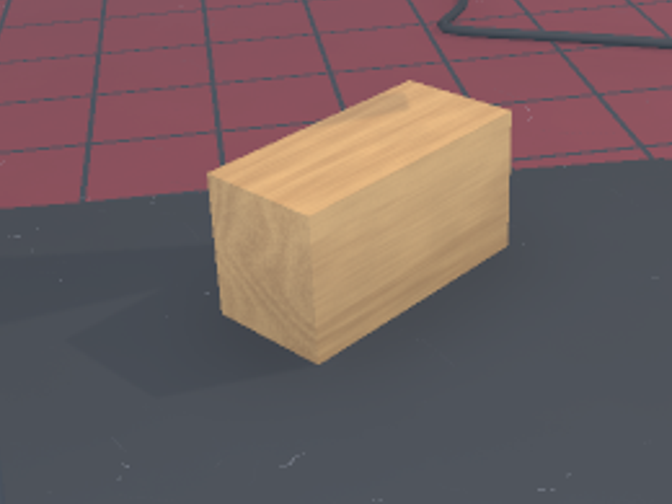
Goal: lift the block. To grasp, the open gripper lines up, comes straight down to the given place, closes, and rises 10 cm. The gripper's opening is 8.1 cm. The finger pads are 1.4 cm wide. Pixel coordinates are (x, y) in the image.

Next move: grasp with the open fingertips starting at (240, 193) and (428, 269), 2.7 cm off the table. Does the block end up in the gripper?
Yes.
